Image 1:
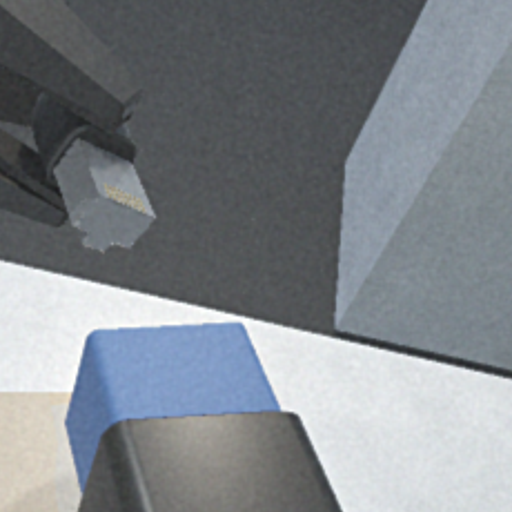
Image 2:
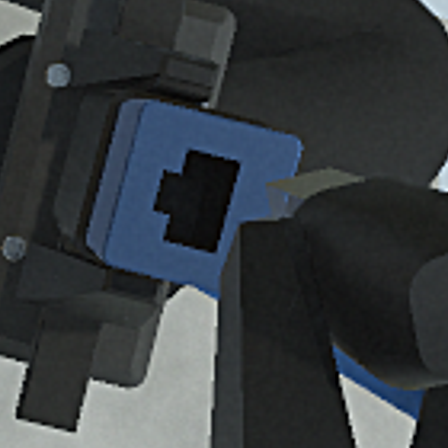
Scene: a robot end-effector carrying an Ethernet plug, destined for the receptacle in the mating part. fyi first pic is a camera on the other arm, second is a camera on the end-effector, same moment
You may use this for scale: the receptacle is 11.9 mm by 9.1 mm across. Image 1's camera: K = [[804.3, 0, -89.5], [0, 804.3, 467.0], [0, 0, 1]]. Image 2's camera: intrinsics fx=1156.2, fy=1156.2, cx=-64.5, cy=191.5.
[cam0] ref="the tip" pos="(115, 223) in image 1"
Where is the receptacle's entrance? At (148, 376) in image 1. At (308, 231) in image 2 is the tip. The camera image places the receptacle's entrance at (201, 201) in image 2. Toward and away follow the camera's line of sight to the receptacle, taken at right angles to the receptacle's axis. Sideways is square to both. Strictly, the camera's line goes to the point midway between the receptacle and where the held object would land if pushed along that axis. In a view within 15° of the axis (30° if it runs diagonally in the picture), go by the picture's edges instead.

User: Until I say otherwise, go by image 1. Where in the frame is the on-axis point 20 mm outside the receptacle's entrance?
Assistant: (117, 280)
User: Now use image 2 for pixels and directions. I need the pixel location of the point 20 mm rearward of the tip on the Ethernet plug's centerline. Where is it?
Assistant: (385, 269)
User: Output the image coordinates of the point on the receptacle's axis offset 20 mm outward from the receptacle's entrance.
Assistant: (243, 218)
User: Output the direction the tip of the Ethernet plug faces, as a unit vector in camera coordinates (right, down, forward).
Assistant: [0.00, -0.12, 0.99]
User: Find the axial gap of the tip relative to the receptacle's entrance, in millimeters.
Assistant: 28.3 mm
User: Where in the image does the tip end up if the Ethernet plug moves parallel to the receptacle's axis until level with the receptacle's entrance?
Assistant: (236, 205)
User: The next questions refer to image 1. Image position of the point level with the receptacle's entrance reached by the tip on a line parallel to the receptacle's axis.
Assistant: (160, 354)
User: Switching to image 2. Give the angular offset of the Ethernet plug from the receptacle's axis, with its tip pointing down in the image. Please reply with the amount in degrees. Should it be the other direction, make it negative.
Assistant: -2
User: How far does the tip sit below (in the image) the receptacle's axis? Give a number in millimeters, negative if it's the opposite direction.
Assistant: 0.5
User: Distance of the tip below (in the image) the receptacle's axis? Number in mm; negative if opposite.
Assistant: 0.5
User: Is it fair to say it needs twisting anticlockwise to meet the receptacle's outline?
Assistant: No
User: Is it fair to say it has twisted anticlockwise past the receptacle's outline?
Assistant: Yes
